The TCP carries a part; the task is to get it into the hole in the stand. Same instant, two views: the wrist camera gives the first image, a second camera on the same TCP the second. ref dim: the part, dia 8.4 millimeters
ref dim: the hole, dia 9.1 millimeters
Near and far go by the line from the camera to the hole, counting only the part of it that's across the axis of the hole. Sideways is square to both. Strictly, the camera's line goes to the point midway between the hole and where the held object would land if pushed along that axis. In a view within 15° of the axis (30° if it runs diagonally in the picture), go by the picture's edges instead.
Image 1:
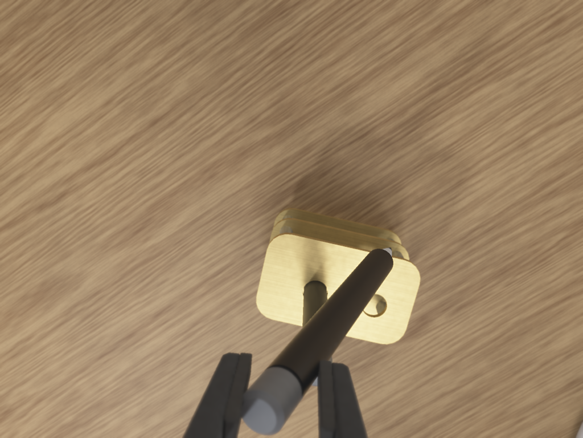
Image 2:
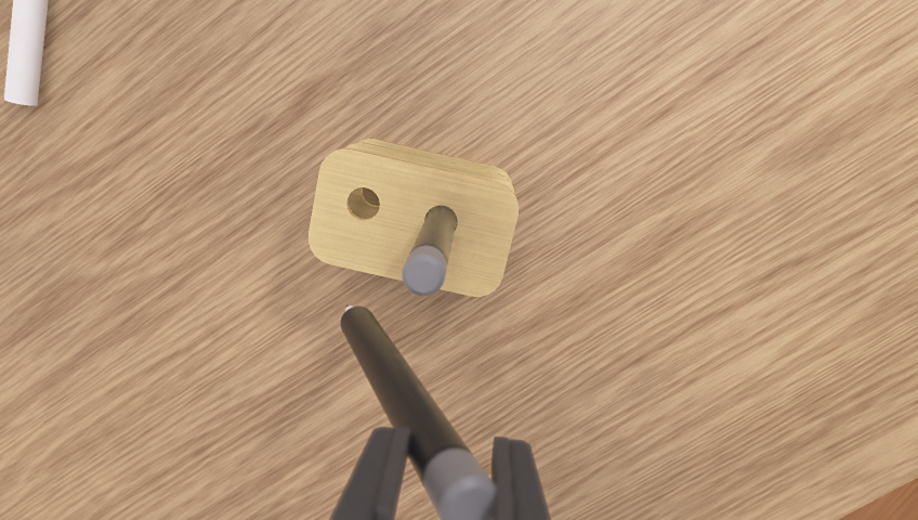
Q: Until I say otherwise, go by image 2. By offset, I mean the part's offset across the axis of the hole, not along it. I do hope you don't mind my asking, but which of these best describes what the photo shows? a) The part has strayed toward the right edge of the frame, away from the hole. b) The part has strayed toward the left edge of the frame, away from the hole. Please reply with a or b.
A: b

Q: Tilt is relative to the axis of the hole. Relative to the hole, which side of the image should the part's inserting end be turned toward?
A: Right

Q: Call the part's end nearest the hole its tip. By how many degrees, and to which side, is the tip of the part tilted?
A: 21° to the left

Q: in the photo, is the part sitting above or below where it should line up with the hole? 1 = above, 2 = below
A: 2

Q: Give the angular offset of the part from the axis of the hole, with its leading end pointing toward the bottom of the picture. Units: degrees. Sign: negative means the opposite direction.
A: +1

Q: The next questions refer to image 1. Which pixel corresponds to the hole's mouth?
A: [374, 305]

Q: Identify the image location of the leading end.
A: [390, 248]

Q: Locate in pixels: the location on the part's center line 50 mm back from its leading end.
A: [344, 306]

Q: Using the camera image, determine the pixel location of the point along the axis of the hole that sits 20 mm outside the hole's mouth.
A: [381, 329]

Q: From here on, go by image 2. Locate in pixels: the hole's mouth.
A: [363, 203]

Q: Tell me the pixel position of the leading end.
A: [347, 306]

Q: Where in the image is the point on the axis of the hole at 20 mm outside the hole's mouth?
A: [349, 217]

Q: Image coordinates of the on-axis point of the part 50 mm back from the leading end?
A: [390, 375]

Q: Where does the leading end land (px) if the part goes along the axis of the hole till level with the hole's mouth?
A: [356, 292]

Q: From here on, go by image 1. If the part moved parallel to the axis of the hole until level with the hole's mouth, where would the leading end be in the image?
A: [384, 237]
